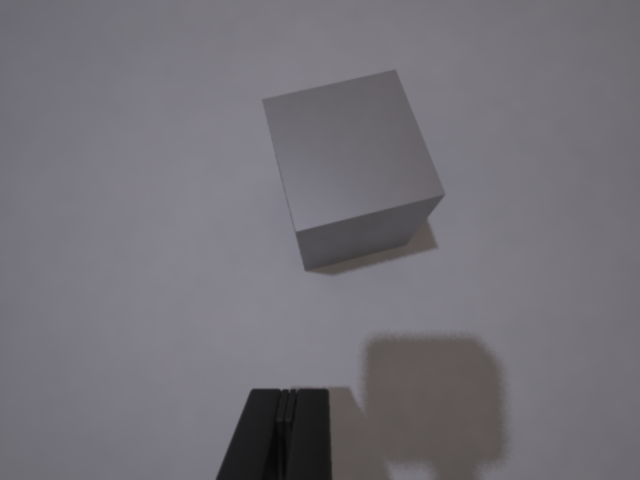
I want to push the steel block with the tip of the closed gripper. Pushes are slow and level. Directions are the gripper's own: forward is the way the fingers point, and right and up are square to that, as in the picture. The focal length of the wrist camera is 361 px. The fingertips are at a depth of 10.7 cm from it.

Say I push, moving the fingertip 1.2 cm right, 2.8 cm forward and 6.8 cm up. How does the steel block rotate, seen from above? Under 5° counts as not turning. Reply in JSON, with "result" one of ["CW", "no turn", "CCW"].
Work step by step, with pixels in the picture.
The push goes from (289, 418) to (328, 190).
In the picture, it goes mostly up.
The center of mass is at (344, 182). Projected to the push's height, it's at (346, 171).
The push's line passes left of the center of mass.
Pushing up, left of the center of mass, turns it clockwise.
Answer: {"result": "CW"}

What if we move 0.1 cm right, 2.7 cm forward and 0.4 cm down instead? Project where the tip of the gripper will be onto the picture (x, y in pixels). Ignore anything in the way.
(298, 385)
